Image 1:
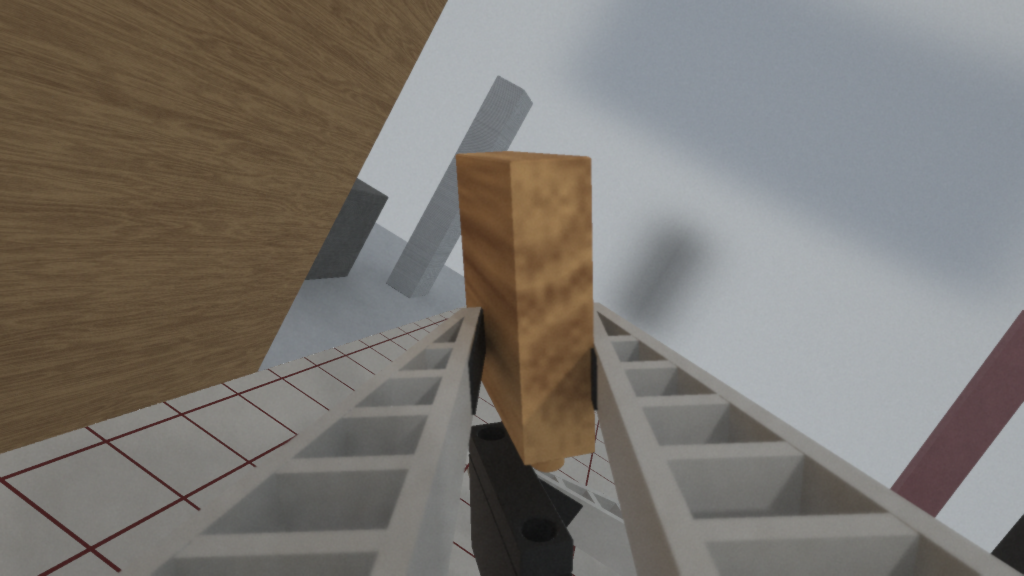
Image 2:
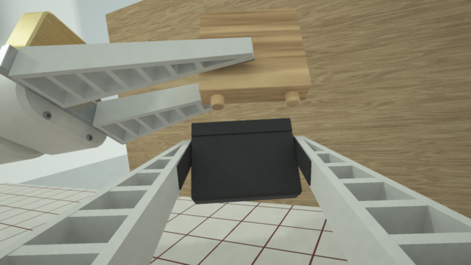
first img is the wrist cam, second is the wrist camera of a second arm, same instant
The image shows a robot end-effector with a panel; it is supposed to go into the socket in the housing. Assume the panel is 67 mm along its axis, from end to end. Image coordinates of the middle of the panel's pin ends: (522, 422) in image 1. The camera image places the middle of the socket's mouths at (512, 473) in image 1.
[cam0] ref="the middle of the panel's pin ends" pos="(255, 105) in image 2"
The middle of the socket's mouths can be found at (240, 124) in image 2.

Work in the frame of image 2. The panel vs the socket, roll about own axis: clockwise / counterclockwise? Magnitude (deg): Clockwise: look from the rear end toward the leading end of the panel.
1.3 deg clockwise
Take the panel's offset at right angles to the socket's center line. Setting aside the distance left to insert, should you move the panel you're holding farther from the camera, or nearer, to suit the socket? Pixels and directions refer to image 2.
Farther
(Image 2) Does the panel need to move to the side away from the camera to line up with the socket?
Yes
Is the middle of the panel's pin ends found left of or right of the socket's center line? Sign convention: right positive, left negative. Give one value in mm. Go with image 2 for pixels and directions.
9.0
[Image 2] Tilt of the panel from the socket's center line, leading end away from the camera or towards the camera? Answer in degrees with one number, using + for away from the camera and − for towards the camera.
-2.3
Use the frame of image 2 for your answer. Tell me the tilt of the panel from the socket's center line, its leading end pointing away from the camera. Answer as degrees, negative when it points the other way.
-2.3
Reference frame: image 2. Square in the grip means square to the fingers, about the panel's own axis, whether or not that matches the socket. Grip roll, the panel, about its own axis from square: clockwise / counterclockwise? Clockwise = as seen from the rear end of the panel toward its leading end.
counterclockwise
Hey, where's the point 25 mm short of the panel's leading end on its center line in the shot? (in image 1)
(518, 329)
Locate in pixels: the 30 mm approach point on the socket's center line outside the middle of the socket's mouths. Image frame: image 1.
(511, 359)
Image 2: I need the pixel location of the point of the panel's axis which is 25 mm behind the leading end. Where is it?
(252, 69)
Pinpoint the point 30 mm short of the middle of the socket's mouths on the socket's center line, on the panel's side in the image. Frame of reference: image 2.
(237, 79)
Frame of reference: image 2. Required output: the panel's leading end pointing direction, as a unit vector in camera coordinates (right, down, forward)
[0.05, 0.90, -0.44]
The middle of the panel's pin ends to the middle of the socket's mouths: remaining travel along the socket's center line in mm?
8.8 mm
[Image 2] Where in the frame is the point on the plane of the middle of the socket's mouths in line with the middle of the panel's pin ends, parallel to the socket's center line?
(256, 119)
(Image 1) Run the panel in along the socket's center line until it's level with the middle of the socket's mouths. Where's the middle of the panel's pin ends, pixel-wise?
(522, 452)
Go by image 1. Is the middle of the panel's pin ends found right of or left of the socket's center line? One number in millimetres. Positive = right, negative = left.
2.6
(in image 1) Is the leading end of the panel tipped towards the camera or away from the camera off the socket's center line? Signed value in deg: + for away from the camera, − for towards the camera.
-0.5
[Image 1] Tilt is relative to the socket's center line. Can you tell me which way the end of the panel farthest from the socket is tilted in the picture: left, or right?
Left
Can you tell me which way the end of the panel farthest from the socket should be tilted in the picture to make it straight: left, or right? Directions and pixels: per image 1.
Right
